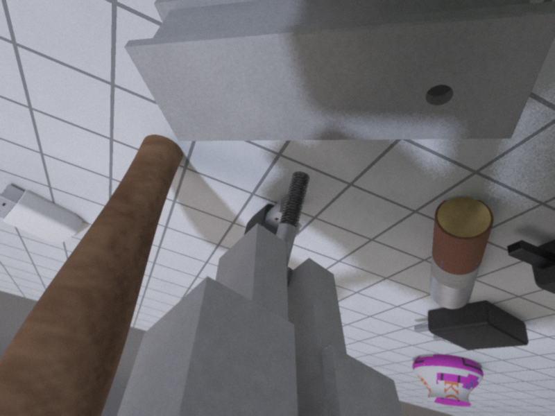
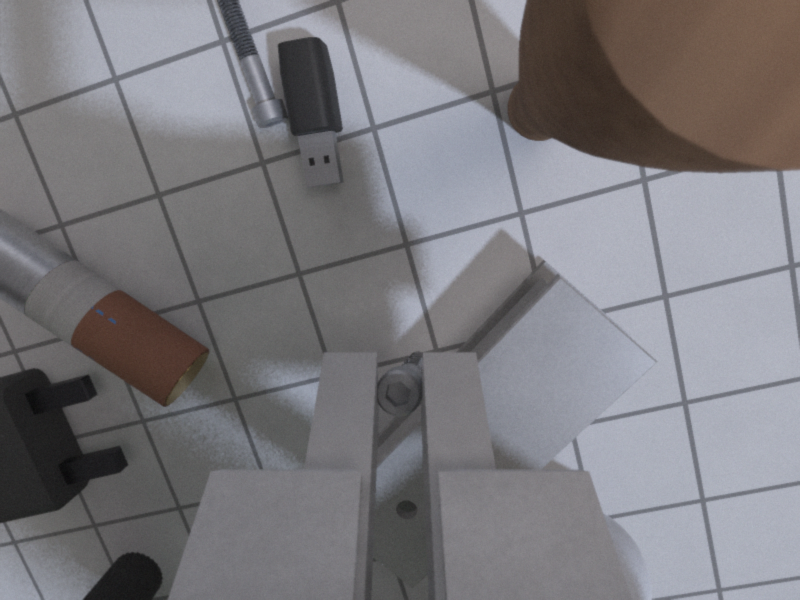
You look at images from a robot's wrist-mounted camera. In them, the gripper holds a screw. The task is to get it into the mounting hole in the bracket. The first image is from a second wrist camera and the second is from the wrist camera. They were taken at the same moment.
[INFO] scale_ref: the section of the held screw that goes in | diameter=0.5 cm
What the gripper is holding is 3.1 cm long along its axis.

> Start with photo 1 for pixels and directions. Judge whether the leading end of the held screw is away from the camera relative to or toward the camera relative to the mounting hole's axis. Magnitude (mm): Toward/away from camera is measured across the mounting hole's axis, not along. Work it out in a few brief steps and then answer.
Photo 1: tip at [301, 175], mounting hole at [439, 95]
Photo 2: tip at [418, 362], mounting hole at [406, 509]
Let g be the gap along the axis, d the offset away from photo 1's camera, and s the offset to the right in photo 1
s ≈ -29.9 mm
In photo 1 it looks 14.5 mm out along the axis: 0.64 g + 0.74 d + 0.21 s = 14.5
In photo 2 it looks -30.4 mm out along the axis: 0.58 g - 0.5 d + 0.64 s = -30.4
Solving: g = 2.7 mm, d = 25.7 mm
Answer: 25.7 mm away

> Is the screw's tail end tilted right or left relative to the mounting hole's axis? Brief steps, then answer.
Tip at [301, 175]
10 mm back along its center line: [292, 208]
If it were straight, that would be at [295, 205]
The difference has a component of 3.6 px left
At about 3.79 px/mm, that's 3.6 / 3.79 = 0.9 mm
Its tail end leans asin(0.9 / 10) = 5° that way, so its tip points right
Answer: left

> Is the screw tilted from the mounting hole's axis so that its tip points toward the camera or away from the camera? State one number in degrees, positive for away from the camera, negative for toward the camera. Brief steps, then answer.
Tip at [301, 175]
10 mm back along its center line: [292, 208]
If it were straight, that would be at [295, 205]
The difference has a component of 3.6 px away from the camera
At about 2.18 px/mm, that's 3.6 / 2.18 = 1.7 mm
Its tail end leans asin(1.7 / 10) = 10° that way, so its tip points toward the camera
Answer: -10
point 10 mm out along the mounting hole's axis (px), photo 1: [442, 130]
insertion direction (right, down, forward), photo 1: [0.18, -0.82, 0.54]
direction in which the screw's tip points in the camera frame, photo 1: [0.25, -0.89, 0.37]
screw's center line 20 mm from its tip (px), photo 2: [406, 380]
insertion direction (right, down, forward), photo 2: [0.09, -0.24, 0.97]
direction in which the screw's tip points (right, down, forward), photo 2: [0.14, -0.06, 0.99]
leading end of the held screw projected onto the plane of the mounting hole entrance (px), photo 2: [418, 357]
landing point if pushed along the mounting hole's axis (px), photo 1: [303, 167]

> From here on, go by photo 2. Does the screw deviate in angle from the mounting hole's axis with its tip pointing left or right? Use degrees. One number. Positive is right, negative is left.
+4

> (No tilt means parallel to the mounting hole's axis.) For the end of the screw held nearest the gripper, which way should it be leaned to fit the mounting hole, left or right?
right
